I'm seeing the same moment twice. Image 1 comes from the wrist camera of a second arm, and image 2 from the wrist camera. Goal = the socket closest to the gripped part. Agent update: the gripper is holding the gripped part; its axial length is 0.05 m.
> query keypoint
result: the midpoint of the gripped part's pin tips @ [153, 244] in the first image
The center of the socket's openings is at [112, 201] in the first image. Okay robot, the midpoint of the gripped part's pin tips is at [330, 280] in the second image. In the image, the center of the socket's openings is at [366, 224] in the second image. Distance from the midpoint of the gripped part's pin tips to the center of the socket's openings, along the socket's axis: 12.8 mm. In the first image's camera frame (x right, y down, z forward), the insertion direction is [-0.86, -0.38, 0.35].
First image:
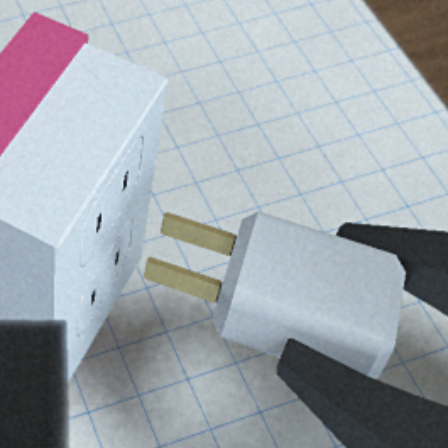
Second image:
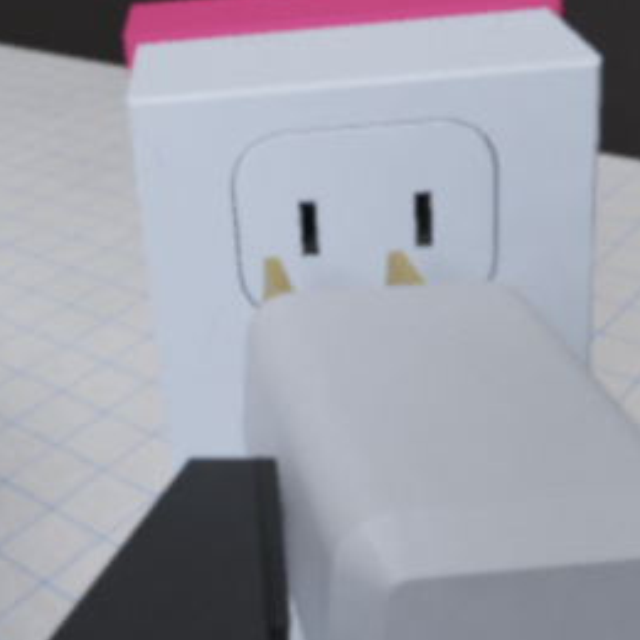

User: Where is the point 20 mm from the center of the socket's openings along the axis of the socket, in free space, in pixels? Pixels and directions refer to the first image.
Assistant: [194, 241]
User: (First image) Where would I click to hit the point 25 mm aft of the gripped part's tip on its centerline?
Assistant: [268, 282]
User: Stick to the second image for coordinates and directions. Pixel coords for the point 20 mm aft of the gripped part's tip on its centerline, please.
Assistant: [389, 385]
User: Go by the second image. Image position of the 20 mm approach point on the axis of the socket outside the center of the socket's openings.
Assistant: [392, 312]
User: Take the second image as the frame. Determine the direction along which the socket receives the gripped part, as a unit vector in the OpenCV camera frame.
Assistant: [0.03, -0.36, 0.93]
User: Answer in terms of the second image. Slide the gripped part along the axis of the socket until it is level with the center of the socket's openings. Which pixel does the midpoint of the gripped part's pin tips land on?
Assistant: [319, 227]
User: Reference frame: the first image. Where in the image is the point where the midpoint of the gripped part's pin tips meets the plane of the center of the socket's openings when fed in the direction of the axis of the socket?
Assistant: [101, 218]
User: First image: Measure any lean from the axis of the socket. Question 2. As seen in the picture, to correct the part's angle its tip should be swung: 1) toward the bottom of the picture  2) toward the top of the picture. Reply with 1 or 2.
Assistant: 2
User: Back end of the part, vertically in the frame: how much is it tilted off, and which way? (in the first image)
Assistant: 7.7°, up
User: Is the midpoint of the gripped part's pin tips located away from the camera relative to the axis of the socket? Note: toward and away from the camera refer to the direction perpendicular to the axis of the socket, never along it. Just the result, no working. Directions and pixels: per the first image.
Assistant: No
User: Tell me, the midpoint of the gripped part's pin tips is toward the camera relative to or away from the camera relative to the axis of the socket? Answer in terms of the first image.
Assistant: Toward
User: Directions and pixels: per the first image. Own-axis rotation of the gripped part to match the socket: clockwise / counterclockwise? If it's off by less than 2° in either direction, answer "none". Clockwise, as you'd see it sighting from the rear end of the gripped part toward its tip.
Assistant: Counterclockwise
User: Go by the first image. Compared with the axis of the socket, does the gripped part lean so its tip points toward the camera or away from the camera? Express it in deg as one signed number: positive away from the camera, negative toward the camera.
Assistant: -4.5
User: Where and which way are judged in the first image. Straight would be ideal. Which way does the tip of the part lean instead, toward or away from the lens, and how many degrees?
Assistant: Toward the lens, 4.5°
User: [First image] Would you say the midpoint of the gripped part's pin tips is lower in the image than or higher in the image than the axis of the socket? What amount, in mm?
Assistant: 4.4 mm lower
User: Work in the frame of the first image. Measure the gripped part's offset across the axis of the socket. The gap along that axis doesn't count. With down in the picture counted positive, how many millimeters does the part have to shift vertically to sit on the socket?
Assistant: -4.4 mm
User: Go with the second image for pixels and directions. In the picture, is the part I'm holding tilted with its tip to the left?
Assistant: Yes
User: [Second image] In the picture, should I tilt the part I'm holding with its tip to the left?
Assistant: No
